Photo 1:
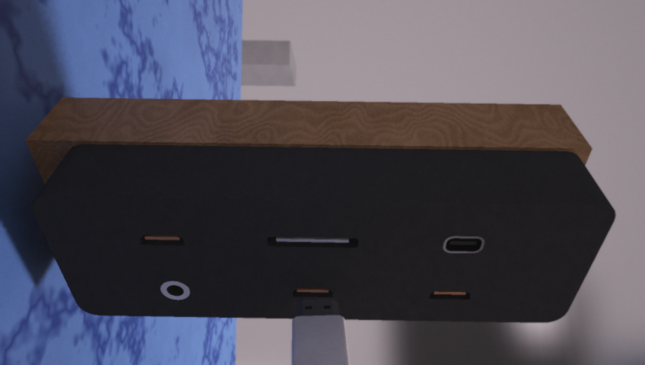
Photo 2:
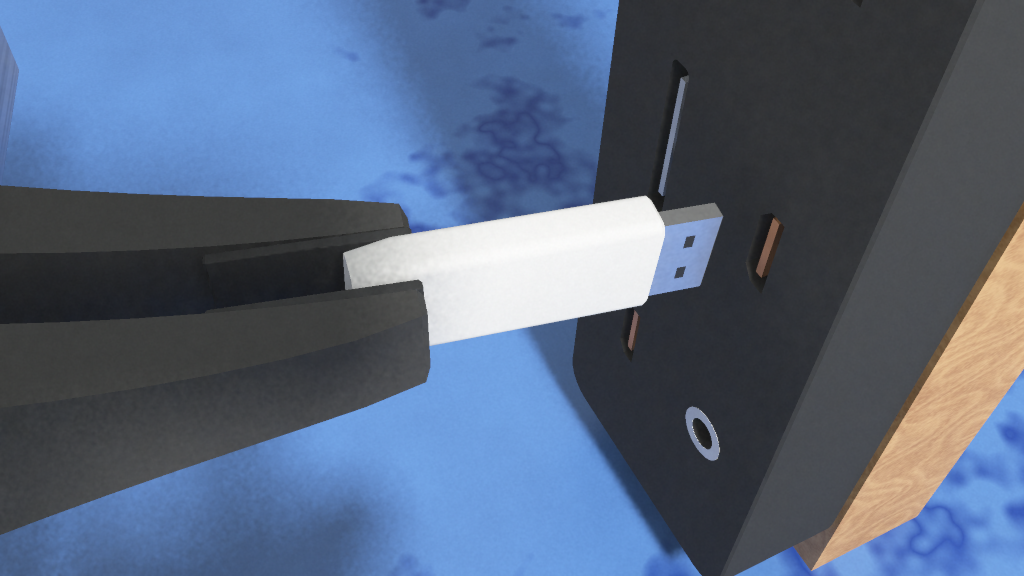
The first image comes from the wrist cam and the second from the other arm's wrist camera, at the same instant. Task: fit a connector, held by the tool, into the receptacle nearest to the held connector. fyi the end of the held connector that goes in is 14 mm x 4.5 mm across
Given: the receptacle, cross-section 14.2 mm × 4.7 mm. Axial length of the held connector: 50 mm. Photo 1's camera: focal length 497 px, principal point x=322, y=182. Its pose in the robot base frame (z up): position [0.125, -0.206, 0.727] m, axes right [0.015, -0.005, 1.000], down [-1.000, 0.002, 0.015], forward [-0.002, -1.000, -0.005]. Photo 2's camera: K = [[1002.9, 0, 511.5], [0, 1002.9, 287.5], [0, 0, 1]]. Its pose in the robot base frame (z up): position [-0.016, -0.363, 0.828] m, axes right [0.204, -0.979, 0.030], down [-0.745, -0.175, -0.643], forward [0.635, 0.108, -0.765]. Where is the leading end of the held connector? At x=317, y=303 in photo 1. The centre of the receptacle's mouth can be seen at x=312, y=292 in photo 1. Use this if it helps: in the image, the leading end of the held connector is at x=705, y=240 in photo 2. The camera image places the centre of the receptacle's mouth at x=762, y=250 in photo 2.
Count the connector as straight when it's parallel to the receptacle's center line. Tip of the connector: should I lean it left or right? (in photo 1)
Right.
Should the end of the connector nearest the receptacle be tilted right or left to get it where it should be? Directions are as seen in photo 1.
right
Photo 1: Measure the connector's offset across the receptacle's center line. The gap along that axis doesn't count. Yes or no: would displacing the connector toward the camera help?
No
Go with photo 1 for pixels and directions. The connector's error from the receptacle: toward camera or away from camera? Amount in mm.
Toward camera, 3.8 mm.
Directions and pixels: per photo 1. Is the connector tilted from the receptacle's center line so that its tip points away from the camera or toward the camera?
away
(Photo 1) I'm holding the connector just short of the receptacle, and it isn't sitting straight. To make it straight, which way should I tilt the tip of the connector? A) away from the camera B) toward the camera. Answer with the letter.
B
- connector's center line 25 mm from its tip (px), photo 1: x=320, y=363
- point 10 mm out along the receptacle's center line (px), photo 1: x=311, y=316
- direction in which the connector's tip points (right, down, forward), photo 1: [-0.04, -0.49, 0.87]
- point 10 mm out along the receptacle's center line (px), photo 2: x=703, y=273
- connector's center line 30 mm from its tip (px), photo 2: x=500, y=277
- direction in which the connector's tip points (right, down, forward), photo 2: [0.95, -0.17, 0.25]
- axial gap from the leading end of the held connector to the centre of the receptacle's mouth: 7.5 mm
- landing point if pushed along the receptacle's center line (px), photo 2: x=749, y=224
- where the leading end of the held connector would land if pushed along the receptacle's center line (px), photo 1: x=317, y=286
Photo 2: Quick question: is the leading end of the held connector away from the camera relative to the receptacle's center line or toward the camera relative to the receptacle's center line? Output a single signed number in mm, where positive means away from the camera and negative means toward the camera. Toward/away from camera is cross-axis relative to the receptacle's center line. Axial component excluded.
+0.6
